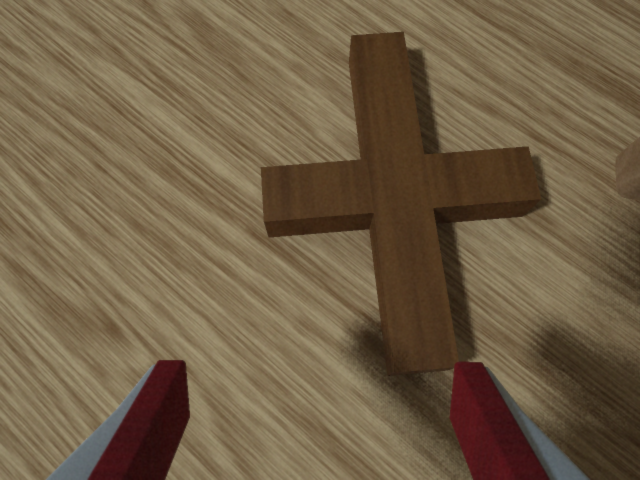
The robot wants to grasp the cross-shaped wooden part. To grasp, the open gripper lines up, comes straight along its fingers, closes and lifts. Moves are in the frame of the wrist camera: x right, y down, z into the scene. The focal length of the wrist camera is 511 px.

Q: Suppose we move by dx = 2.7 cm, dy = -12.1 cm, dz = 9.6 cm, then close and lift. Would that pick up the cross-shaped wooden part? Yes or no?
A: No

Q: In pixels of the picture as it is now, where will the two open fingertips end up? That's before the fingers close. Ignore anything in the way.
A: (309, 41) and (456, 42)
